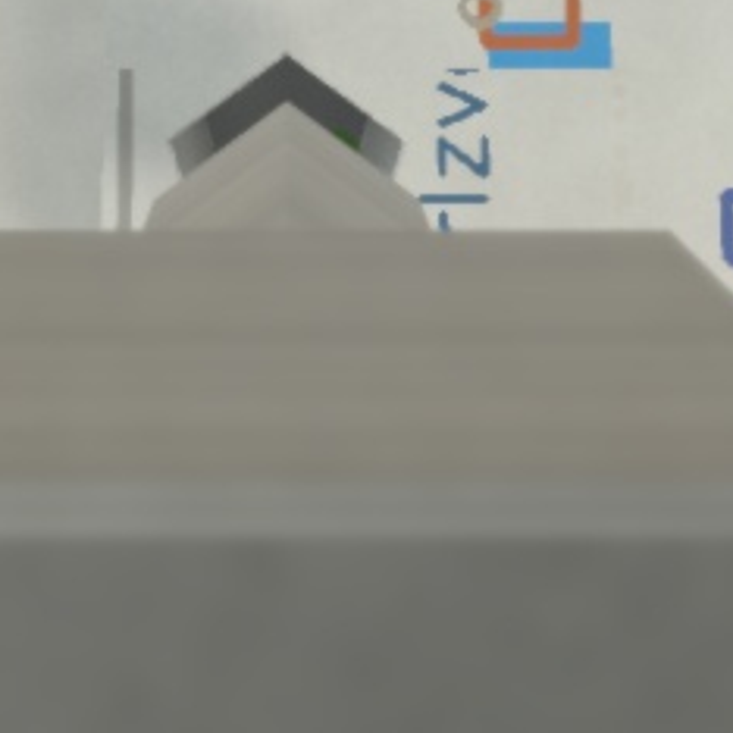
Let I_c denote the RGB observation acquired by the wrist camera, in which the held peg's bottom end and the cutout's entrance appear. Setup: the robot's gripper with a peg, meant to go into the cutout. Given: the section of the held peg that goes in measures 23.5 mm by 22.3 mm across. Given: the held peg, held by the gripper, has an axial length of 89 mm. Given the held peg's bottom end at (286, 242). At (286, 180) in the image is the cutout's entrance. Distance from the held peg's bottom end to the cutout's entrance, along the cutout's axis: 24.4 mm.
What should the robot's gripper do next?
It's lined up and straight, so push it straight in.
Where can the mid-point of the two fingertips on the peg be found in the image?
(286, 672)
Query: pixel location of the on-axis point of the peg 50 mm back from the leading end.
(286, 503)
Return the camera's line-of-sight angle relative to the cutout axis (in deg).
13°
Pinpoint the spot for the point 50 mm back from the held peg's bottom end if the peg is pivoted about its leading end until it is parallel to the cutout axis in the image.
(286, 503)
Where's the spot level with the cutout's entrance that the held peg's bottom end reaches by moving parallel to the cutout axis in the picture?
(286, 179)
